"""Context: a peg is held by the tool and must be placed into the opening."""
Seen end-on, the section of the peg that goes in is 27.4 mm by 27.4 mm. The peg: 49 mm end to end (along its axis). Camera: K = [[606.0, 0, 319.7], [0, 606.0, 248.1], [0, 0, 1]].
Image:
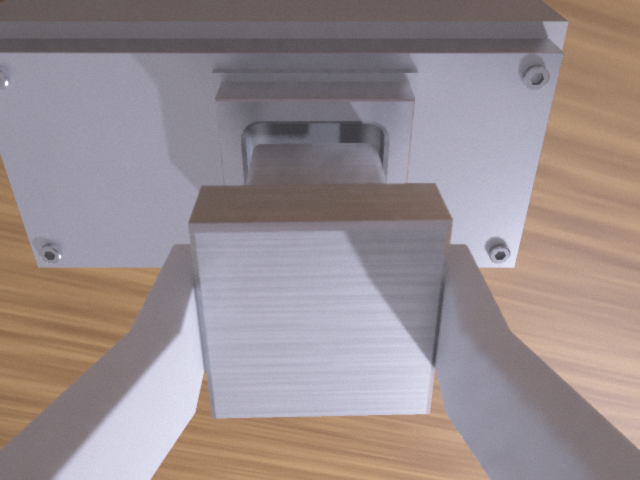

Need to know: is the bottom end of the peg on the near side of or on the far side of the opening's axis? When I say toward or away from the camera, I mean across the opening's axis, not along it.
Far side

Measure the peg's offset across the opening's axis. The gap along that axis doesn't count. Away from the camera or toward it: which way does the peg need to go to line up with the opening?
toward

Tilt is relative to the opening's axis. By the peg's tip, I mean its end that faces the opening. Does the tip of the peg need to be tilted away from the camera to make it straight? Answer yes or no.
no

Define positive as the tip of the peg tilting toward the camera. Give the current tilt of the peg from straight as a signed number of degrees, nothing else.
-5

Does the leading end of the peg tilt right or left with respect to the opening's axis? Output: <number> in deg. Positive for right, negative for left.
-1

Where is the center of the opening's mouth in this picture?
(315, 187)

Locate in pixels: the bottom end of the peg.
(315, 200)

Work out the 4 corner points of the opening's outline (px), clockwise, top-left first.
(244, 125), (386, 125), (378, 242), (253, 242)

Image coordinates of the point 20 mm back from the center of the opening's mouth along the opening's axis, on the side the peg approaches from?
(314, 235)

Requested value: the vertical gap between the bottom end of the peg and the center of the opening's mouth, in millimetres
3 mm

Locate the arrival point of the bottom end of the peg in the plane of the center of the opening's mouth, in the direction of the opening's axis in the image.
(315, 193)
